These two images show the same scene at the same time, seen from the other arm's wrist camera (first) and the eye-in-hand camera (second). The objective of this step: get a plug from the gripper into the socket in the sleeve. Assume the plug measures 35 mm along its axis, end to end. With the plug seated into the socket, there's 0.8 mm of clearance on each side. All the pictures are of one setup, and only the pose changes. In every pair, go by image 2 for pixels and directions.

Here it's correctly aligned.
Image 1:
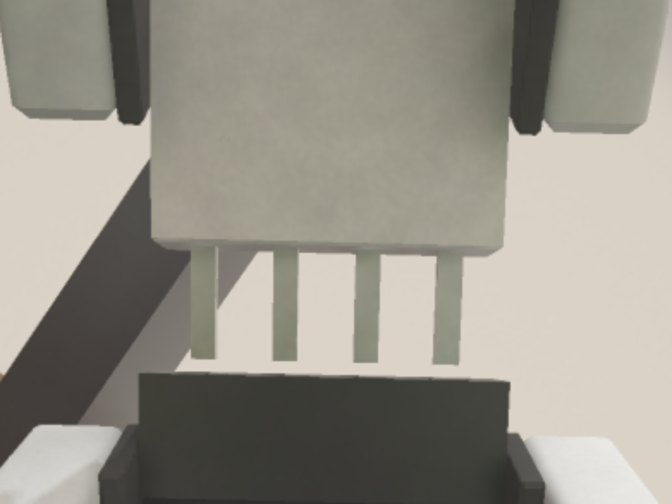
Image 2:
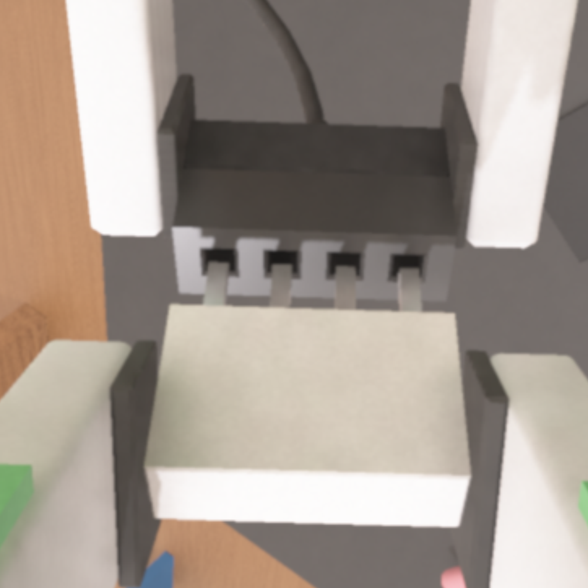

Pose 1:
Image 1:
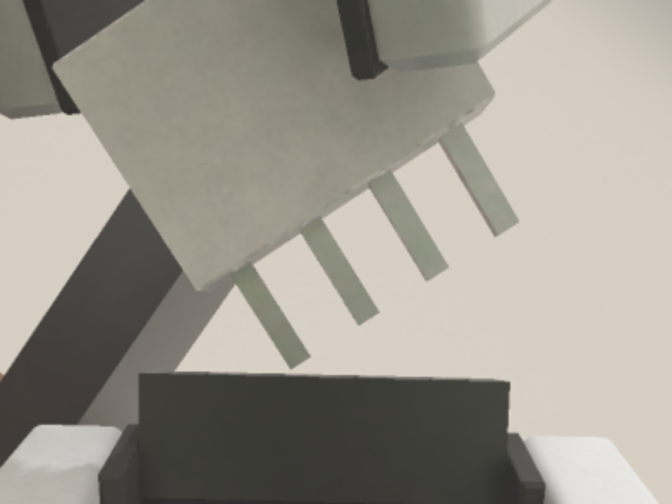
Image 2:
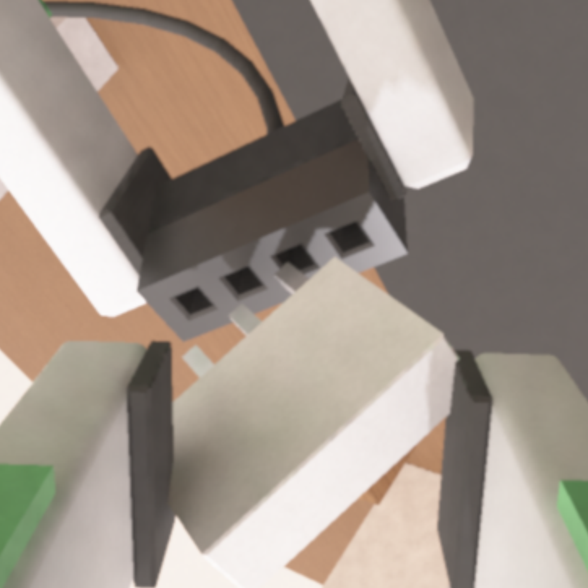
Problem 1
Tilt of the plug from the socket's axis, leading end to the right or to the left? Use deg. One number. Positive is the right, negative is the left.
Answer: -26
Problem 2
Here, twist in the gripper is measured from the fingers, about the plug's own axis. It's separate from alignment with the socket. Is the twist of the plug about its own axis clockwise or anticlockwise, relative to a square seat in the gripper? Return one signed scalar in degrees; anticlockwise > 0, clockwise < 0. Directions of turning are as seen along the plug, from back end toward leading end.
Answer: 36
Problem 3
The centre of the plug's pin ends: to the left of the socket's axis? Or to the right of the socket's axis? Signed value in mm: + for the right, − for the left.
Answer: -5.9
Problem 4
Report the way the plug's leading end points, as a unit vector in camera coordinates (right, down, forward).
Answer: [-0.46, -0.44, 0.77]

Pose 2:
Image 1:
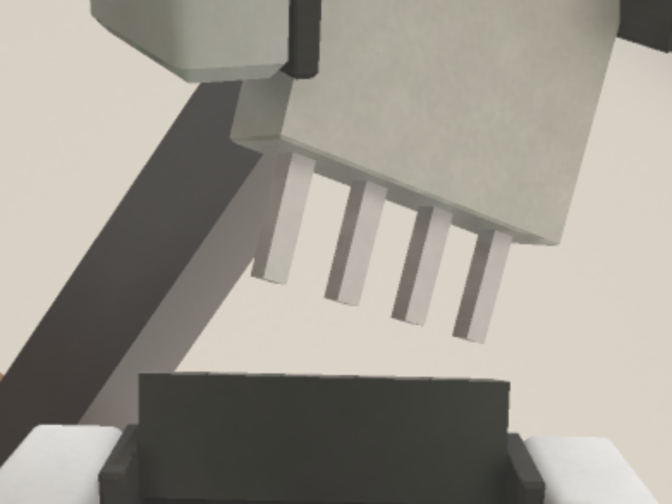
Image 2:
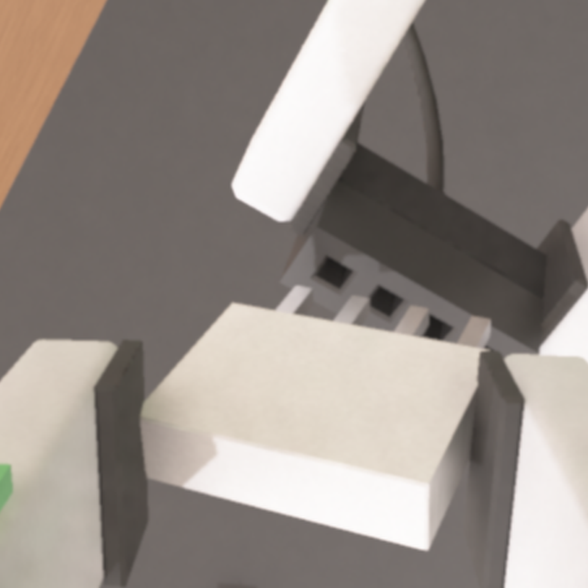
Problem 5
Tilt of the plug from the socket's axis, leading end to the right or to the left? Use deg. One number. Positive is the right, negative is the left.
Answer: 12
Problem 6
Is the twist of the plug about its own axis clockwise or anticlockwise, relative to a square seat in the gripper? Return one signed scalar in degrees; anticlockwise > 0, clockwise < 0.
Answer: 5
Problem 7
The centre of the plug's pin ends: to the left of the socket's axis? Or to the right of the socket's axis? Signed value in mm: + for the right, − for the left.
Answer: -2.7
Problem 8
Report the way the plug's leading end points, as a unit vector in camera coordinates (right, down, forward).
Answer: [0.39, -0.57, 0.72]

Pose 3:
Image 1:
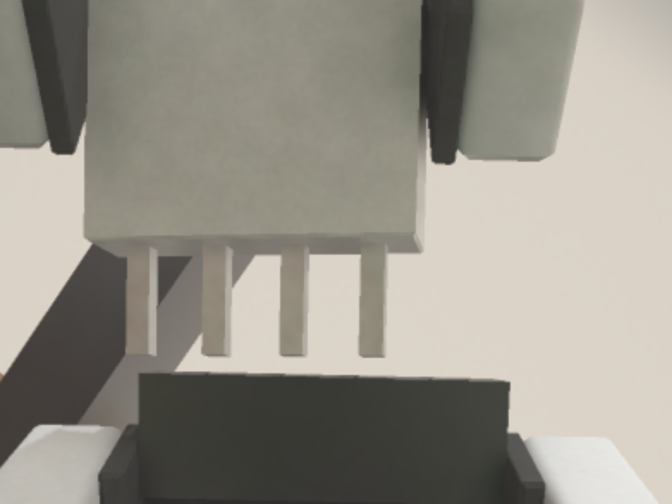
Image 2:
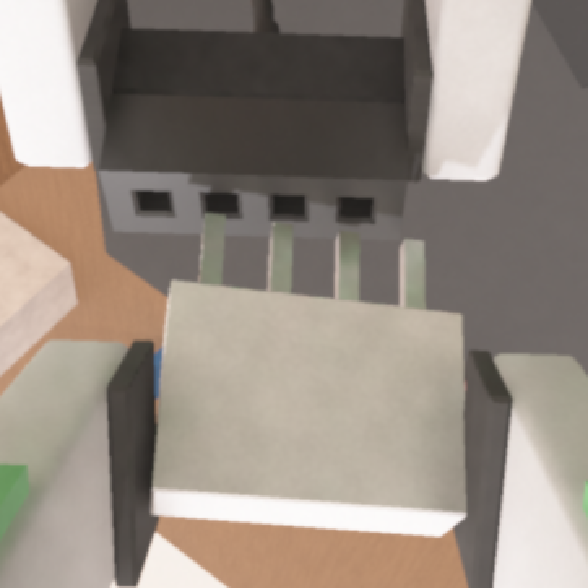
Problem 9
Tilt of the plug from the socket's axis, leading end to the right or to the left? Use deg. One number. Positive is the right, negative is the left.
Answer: 0
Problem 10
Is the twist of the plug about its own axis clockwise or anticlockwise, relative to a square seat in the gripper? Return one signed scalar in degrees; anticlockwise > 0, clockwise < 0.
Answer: -10
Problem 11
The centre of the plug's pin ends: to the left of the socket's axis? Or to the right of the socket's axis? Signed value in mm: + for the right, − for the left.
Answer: 7.2
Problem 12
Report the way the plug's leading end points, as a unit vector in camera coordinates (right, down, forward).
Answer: [0.02, -0.92, 0.38]

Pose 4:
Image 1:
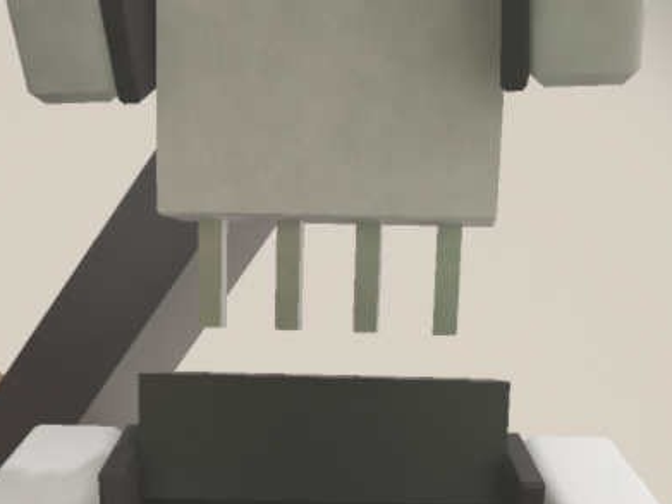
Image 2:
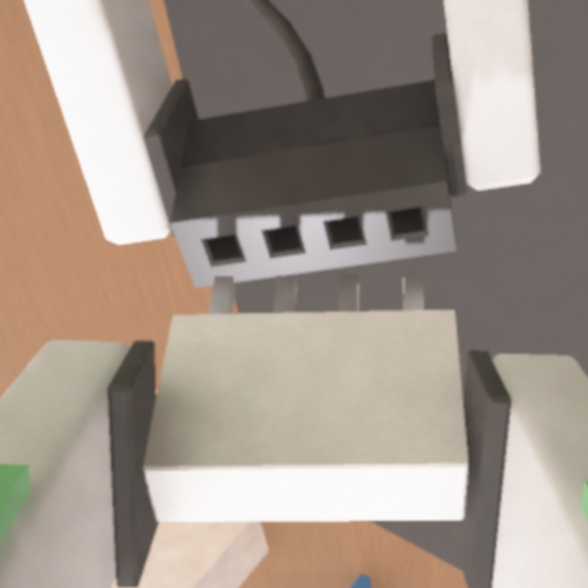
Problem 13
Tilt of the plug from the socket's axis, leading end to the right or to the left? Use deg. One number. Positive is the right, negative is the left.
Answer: 1
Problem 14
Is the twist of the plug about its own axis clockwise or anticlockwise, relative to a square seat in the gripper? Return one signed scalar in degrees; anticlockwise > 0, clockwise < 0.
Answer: 5
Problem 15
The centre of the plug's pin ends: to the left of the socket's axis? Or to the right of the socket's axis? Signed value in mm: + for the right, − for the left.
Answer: 0.7
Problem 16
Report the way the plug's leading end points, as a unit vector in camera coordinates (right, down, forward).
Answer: [0.03, -0.72, 0.70]
